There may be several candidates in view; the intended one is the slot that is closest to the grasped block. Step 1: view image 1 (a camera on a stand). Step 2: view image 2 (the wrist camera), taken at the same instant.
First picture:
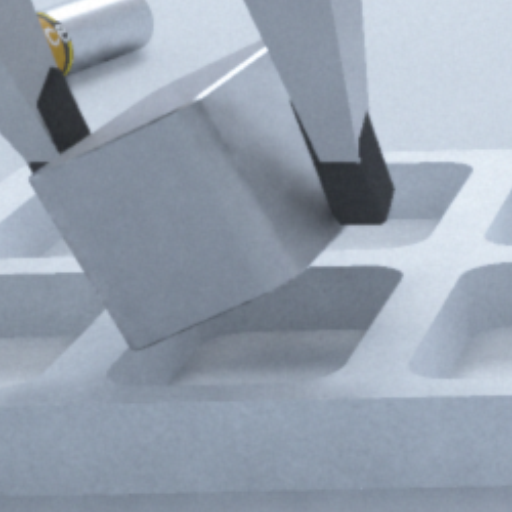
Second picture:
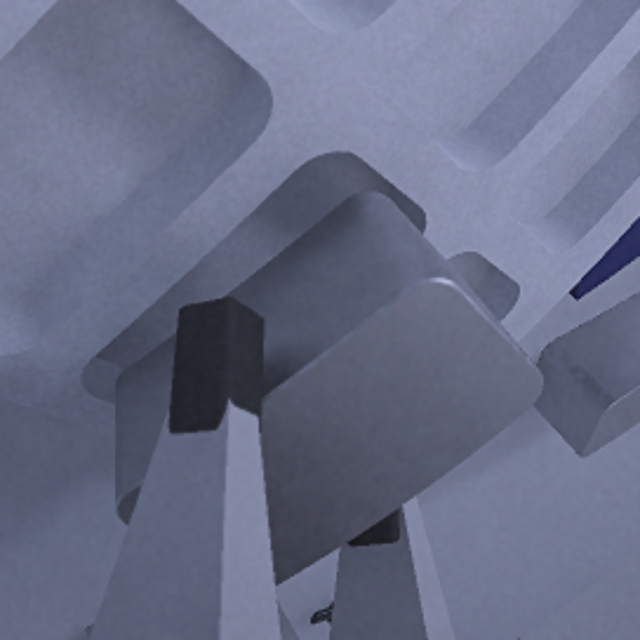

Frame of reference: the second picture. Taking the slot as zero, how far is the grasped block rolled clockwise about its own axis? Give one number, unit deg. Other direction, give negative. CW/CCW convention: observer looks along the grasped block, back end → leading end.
5
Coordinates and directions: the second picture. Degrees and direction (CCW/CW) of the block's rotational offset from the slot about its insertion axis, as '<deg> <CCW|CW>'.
5 CW
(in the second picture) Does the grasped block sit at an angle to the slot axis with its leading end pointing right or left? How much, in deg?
7° right
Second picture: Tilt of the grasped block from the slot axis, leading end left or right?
Right
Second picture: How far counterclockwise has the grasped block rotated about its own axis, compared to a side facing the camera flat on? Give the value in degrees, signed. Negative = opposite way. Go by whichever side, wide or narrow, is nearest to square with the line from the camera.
24
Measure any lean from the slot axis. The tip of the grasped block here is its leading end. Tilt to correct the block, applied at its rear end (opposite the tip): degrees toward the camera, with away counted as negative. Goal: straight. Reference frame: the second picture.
-22°
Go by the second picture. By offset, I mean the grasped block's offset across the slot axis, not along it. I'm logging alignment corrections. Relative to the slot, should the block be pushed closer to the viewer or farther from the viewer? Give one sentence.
It should be pushed closer to the viewer.
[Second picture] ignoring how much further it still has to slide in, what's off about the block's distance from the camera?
it's too far
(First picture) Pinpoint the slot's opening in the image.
(262, 321)
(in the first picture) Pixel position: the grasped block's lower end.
(266, 264)
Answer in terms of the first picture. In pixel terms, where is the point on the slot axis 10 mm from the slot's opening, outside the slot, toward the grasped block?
(251, 248)
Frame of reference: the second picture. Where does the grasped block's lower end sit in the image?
(293, 346)
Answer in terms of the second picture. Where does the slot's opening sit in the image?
(260, 308)
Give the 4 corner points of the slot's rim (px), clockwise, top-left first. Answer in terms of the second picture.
(61, 385), (331, 134), (441, 223), (206, 433)
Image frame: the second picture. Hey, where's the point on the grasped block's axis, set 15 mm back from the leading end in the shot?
(317, 412)
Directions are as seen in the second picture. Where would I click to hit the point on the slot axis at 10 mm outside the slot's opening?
(291, 358)
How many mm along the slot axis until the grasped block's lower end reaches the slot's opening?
7.6 mm
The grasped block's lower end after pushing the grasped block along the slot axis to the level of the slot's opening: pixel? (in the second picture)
(270, 308)
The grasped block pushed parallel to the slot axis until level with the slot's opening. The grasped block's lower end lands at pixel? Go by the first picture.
(274, 320)
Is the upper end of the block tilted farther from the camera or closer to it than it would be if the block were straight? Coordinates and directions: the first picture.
farther
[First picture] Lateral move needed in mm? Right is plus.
-1.6 mm
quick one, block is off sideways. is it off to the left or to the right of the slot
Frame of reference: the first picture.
to the right
